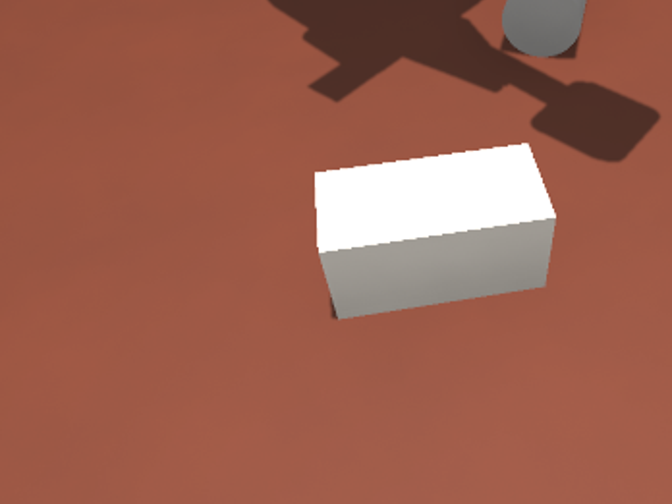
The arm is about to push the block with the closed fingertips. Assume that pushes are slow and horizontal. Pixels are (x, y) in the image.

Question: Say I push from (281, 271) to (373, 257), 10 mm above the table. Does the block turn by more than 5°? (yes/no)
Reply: no
